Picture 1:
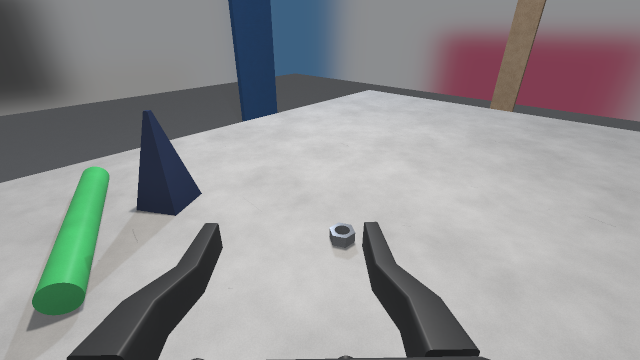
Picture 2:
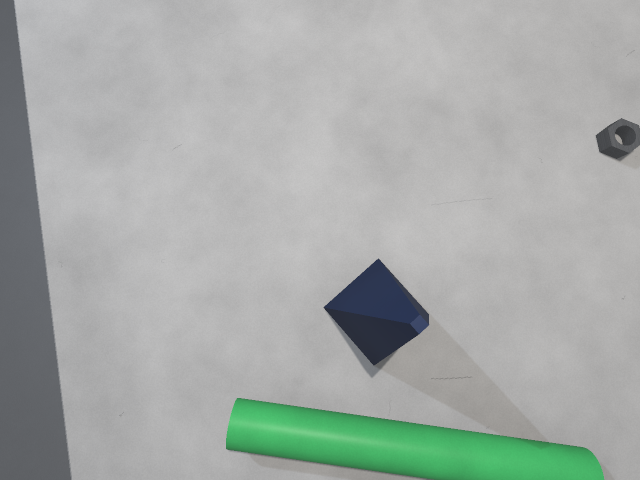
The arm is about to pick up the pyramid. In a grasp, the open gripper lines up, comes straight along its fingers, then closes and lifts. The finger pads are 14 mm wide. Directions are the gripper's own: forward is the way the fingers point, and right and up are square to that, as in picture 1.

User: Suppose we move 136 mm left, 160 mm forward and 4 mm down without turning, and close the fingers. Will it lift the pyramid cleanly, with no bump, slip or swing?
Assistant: Yes.

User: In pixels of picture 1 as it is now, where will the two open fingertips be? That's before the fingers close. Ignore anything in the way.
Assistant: (119, 132) and (189, 131)
